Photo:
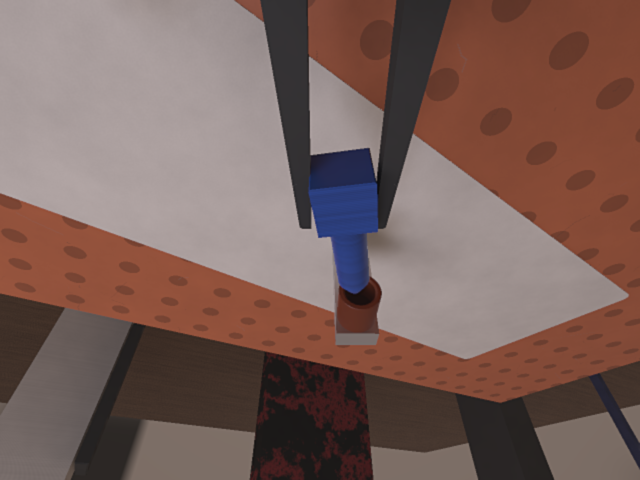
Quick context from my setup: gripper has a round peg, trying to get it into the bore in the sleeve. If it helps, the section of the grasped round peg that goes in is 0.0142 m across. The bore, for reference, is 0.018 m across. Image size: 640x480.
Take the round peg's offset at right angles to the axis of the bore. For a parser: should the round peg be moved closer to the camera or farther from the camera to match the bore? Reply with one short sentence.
It should be moved farther from the camera.
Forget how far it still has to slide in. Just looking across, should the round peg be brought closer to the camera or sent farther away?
farther away
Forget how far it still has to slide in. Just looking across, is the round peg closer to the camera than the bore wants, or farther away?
closer
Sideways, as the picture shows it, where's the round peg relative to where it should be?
Too far left
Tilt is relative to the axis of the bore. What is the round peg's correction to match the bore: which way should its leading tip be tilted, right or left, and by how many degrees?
Left, 8.4 degrees
